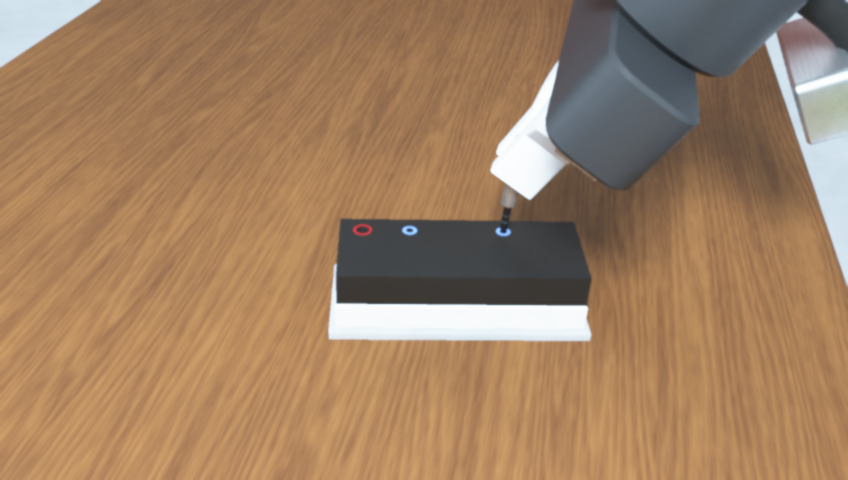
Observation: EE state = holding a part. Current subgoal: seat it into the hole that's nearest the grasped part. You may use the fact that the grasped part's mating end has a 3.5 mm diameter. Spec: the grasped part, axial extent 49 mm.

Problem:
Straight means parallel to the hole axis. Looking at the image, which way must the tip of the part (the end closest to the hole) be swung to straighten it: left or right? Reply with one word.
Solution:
right
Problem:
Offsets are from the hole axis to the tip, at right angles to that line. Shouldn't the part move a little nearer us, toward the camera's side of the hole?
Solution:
No
